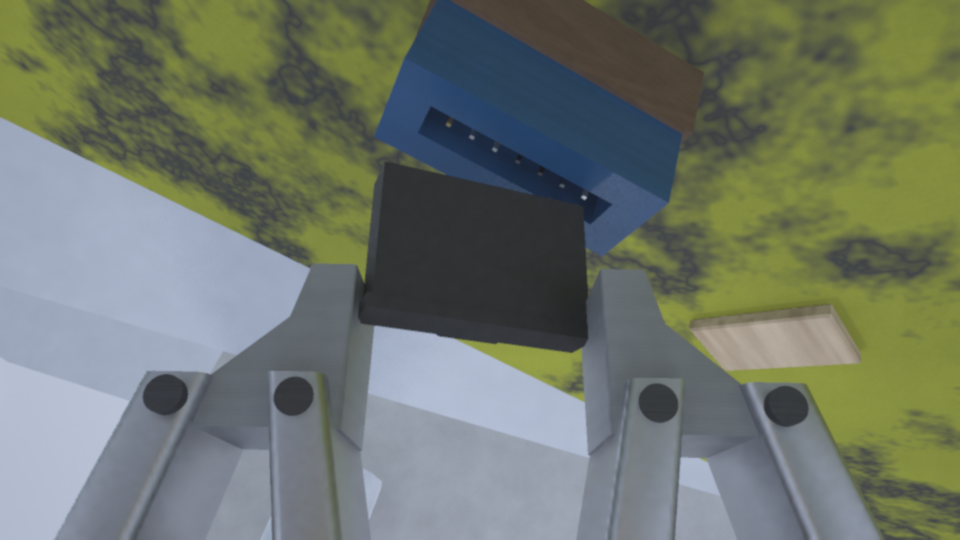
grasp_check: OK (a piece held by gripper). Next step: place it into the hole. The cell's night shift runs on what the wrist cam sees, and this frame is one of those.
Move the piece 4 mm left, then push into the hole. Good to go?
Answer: No. That move goes the wrong way. Tilt the piece's back end 18 deg left and 5 deg towards the camera, pivoting on its leading end. Move the piece 4 mm right. Then push it straight in.
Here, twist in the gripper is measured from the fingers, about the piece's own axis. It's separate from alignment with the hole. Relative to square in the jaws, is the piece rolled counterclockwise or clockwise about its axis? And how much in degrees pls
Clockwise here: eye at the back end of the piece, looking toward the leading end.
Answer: Clockwise, 21 deg
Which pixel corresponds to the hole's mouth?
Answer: (515, 168)
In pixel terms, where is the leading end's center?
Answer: (481, 194)
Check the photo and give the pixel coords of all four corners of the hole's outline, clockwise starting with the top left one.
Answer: (430, 105), (612, 204), (590, 224), (417, 132)
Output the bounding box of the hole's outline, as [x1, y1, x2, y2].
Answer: [417, 105, 612, 224]
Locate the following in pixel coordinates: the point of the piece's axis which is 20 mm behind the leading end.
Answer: (479, 314)
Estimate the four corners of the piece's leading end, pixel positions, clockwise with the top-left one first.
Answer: (384, 159), (583, 204), (563, 223), (374, 182)
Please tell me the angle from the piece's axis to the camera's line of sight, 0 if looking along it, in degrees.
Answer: 59 deg
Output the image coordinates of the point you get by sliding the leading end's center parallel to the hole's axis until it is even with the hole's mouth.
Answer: (494, 162)
